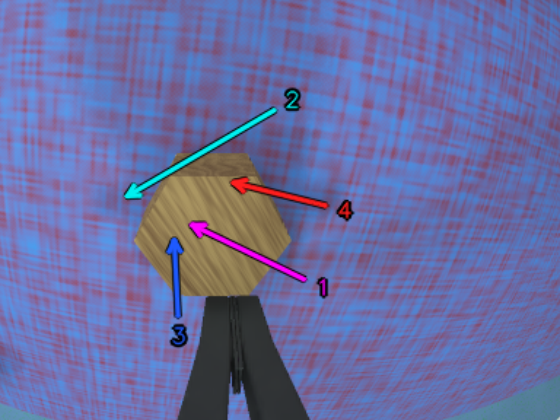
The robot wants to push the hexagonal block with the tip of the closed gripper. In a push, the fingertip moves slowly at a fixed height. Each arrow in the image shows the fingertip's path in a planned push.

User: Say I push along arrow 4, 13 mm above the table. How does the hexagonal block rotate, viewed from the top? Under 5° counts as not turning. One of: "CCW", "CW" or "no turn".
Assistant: CCW
